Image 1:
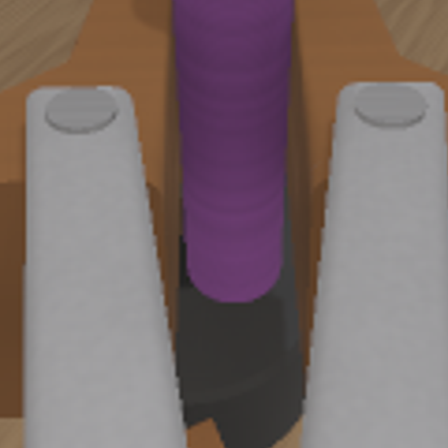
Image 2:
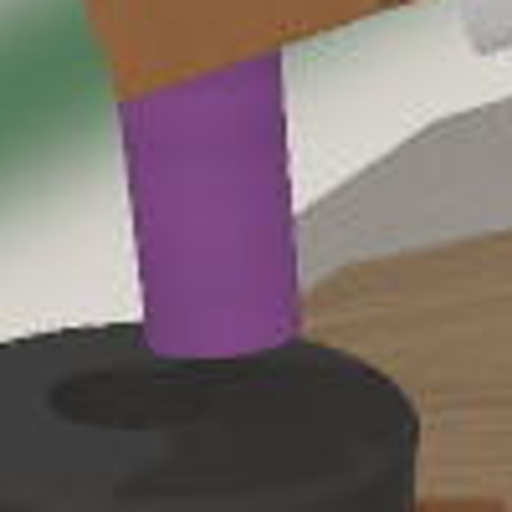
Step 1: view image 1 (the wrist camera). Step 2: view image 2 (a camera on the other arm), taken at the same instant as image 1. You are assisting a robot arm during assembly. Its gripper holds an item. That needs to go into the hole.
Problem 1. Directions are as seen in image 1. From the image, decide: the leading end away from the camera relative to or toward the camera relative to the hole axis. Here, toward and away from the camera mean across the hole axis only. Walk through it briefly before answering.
Image 1: leading end at (233, 262), hole at (184, 242)
Image 2: leading end at (224, 334), hole at (134, 396)
Let g be the gap along the axis, d the offset away from image 1's camera, and s the offset to the right in image 1
s ≈ 4.9 mm
In image 1 it looks -2.5 mm out along the axis: 0.46 g + 0.89 d - 0.04 s = -2.5
In image 2 it looks 3.7 mm out along the axis: 0.94 g + 0.13 d + 0.33 s = 3.7
Solving: g = 2.8 mm, d = -4.0 mm
Final answer: toward
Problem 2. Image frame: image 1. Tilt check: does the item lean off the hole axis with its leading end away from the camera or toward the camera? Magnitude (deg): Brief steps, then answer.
Leading end at (233, 262)
30 mm back along its center line: (233, 58)
If it were straight, that would be at (232, 95)
The difference has a component of 38.8 px away from the camera
At about 10.09 px/mm, that's 38.8 / 10.09 = 3.8 mm
Its rear end leans asin(3.8 / 30) = 7° that way, so its leading end points toward the camera
Final answer: 7° toward
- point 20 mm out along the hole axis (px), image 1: (176, 140)
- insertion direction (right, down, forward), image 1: [0.01, 0.57, 0.82]
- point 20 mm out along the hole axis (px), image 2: (132, 41)
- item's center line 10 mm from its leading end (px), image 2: (207, 165)
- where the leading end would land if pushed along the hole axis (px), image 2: (223, 377)
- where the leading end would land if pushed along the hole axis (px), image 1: (234, 274)
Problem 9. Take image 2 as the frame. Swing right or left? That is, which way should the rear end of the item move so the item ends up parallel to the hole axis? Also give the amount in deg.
7° right
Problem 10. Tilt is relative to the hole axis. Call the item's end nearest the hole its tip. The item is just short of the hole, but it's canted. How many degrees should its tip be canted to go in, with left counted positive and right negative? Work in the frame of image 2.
+7°
